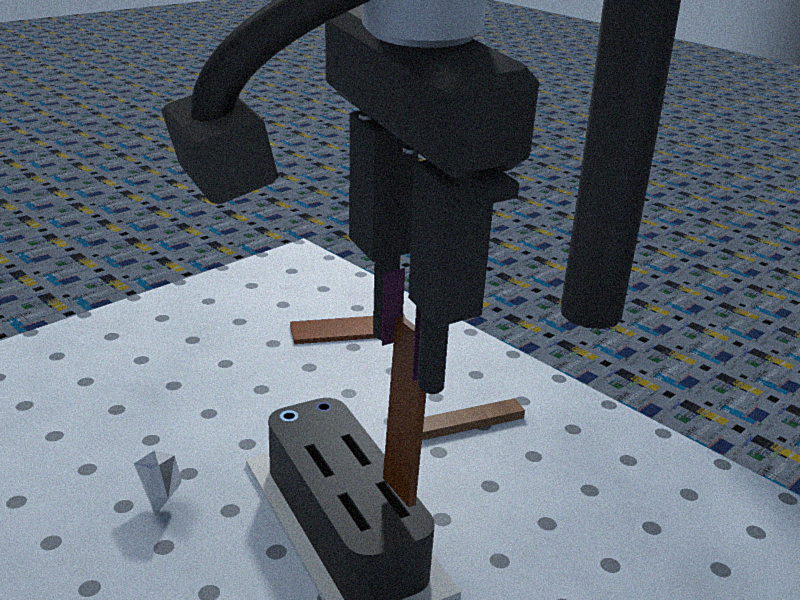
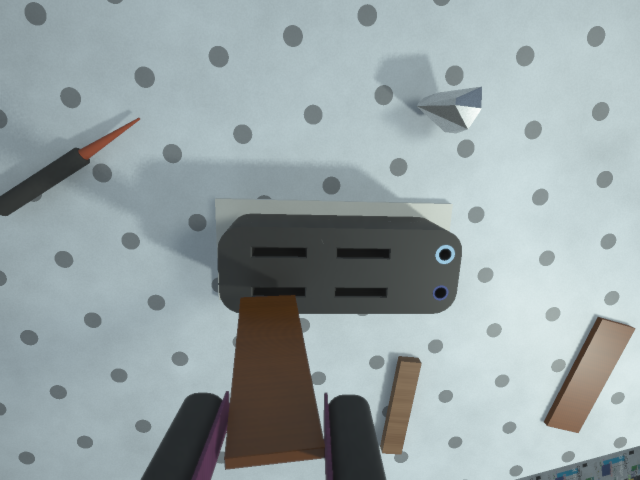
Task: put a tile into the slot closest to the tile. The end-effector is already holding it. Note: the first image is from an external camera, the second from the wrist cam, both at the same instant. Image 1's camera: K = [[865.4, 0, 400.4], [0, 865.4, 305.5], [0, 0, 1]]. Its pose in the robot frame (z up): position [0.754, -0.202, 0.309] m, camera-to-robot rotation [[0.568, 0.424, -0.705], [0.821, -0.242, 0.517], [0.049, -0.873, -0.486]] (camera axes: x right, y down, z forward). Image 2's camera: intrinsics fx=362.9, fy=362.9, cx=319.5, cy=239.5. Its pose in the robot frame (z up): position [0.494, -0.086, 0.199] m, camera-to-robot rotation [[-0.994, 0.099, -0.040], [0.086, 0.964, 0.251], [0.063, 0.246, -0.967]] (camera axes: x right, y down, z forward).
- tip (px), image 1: (398, 491)
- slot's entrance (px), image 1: (392, 499)
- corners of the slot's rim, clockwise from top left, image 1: (376, 483), (384, 481), (409, 514), (400, 517)
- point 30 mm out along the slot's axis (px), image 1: (395, 447)
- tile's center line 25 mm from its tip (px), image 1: (403, 444)
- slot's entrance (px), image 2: (278, 292)
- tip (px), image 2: (268, 299)
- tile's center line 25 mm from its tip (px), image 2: (269, 330)
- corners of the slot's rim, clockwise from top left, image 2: (252, 287), (305, 288), (304, 296), (252, 296)
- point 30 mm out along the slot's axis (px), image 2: (275, 321)
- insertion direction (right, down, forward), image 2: [-0.06, -0.25, 0.97]
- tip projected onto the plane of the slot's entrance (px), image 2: (269, 293)
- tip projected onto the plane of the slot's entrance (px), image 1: (397, 504)
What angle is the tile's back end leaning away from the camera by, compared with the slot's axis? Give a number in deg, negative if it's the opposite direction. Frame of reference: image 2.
4
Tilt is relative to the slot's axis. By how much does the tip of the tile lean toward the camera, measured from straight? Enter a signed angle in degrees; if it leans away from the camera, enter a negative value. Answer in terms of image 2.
4°
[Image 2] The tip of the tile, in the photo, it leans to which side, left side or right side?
left
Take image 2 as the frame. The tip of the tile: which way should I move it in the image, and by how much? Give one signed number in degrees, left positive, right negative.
-6°
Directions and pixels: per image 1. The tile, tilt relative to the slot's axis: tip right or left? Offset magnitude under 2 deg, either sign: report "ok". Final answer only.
ok
